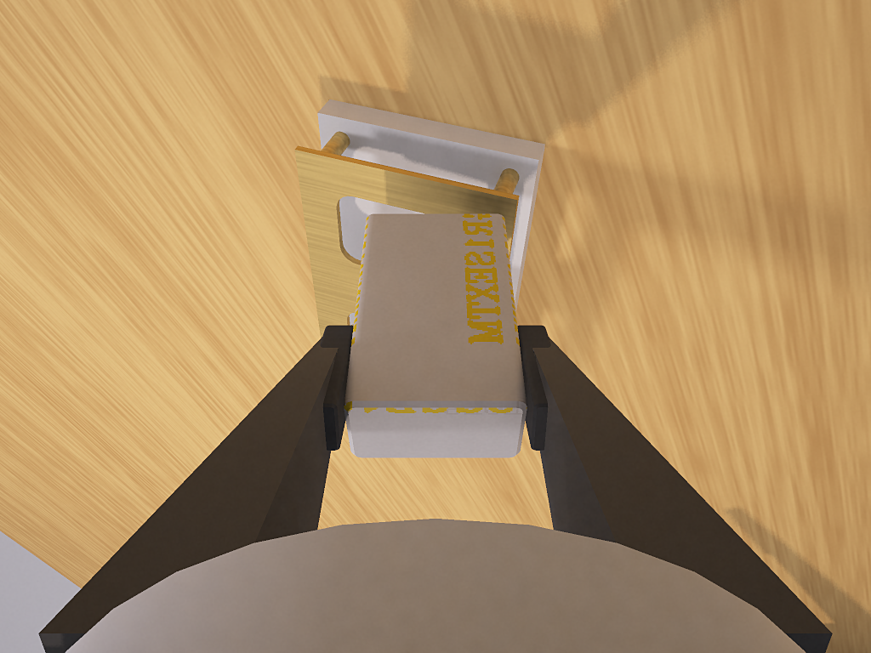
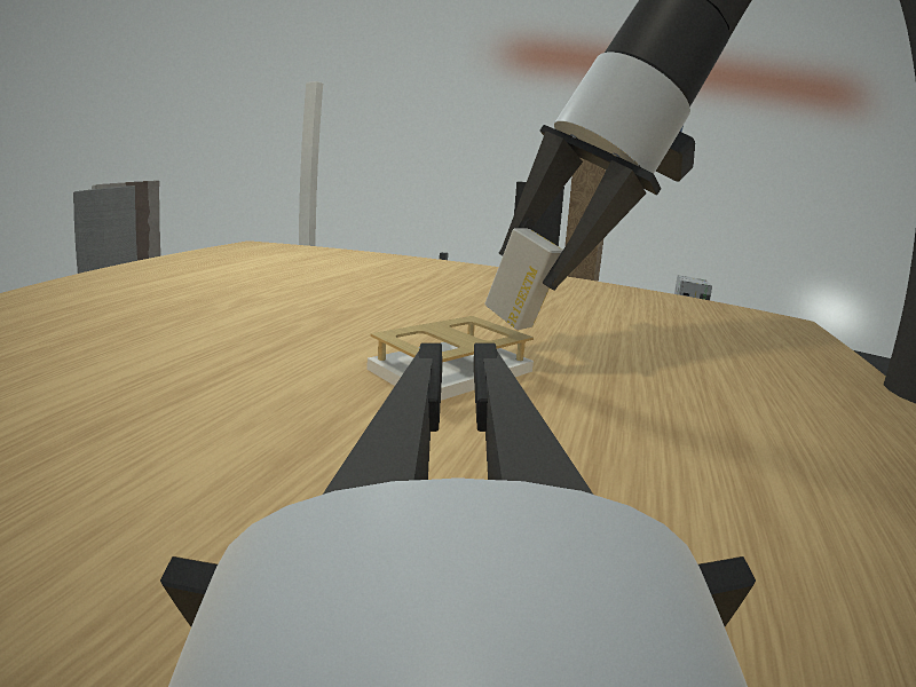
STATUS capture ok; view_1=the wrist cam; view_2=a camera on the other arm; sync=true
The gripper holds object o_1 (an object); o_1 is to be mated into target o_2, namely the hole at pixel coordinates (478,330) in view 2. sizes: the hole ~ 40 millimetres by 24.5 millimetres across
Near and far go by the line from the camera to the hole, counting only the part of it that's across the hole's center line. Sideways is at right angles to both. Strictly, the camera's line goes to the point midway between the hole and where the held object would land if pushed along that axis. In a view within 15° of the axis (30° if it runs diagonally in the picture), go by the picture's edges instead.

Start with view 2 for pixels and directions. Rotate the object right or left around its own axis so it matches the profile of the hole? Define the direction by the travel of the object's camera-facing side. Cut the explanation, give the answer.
Left
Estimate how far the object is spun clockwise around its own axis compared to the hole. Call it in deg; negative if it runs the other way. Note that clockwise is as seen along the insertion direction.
-2
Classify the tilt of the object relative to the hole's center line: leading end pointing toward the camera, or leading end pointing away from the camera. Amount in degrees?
Away, 12°
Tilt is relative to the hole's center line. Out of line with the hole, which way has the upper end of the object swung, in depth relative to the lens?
Toward the lens
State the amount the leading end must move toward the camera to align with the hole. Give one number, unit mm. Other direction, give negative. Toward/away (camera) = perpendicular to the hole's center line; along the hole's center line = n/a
2.0
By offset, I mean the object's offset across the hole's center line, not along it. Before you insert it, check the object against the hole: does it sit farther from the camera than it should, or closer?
Farther
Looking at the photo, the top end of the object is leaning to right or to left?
right
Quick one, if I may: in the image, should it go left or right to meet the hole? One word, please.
left
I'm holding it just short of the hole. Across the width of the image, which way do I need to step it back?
To the left.
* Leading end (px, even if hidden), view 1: (435, 240)
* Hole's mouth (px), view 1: (404, 244)
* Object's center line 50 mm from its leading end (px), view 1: (435, 400)
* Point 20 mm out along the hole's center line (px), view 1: (377, 291)
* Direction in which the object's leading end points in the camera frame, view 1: [0.00, -0.72, 0.70]
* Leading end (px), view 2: (508, 316)
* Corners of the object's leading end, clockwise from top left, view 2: (484, 305), (499, 302), (531, 327), (517, 330)
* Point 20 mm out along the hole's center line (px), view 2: (481, 302)
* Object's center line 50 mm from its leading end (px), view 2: (535, 250)
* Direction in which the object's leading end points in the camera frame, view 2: [-0.30, 0.81, 0.50]
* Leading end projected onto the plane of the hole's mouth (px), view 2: (506, 332)
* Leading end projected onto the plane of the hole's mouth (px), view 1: (449, 213)
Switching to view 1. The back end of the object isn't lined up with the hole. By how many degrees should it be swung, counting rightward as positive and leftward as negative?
-17°
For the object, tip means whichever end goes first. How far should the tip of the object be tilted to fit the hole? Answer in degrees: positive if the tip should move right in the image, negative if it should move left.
+17°
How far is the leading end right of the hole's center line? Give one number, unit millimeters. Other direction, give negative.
6.7
